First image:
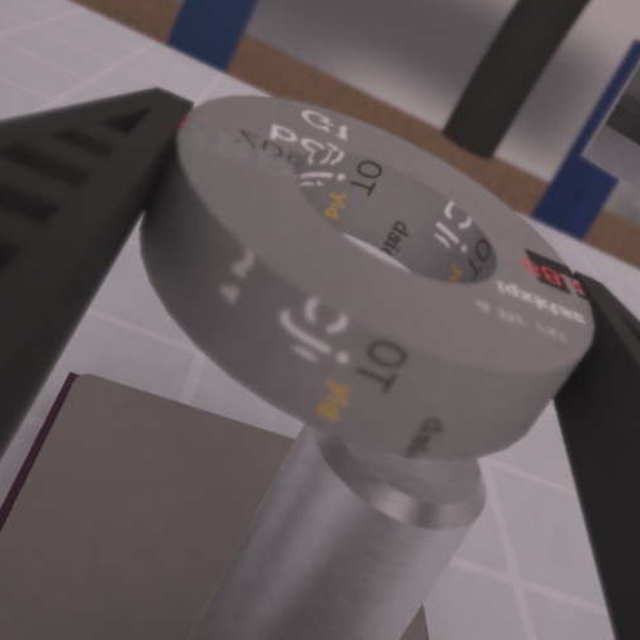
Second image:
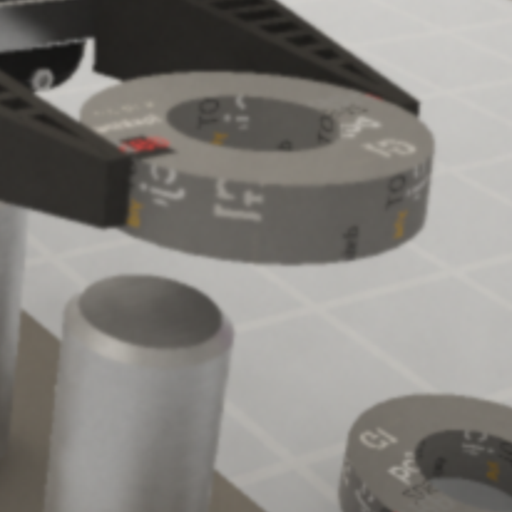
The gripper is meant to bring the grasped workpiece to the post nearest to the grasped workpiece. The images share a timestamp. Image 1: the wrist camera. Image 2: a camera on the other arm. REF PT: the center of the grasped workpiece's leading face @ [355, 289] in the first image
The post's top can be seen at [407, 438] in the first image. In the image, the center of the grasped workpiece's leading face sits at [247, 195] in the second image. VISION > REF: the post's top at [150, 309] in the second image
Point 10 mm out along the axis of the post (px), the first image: [443, 378]
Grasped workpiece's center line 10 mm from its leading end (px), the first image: [392, 223]
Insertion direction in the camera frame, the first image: [-0.46, 0.85, 0.25]
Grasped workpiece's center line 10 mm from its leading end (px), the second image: [253, 133]
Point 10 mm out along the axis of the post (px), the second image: [157, 251]
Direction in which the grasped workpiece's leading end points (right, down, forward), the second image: [-0.02, 0.96, 0.29]
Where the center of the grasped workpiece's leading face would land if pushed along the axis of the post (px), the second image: [233, 291]
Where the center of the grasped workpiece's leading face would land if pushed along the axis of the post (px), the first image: [298, 396]
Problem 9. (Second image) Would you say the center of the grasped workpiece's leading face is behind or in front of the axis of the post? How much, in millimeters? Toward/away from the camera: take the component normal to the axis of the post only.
Behind, 9.8 mm
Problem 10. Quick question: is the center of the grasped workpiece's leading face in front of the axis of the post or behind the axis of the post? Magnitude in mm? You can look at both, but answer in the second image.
Behind, 9.8 mm
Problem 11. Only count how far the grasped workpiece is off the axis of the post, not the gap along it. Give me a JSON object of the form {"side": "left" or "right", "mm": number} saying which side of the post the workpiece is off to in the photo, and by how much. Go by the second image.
{"side": "right", "mm": 12.1}
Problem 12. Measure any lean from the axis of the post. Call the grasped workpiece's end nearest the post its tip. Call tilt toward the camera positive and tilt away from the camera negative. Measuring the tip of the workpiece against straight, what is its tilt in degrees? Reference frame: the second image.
+4°
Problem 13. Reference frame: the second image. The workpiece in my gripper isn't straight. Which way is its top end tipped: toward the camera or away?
Away from the camera.
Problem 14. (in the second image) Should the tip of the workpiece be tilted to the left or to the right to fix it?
The tip should be tilted to the left.
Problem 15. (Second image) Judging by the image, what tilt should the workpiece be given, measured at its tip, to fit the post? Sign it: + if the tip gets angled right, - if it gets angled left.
-3°
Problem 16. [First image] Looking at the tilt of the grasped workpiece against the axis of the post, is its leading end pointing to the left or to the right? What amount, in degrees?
Left, 1 deg
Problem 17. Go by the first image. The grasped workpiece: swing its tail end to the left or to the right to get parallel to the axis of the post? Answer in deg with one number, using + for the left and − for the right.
1
